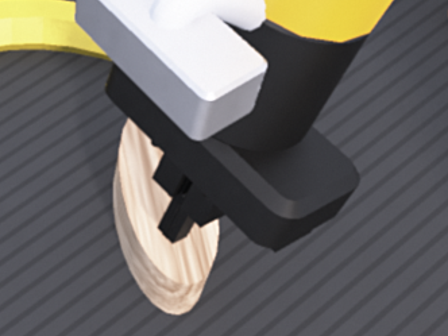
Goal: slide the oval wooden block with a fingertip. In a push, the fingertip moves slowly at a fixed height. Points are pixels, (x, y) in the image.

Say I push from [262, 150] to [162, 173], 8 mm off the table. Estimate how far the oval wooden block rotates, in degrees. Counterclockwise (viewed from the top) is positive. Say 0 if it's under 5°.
18
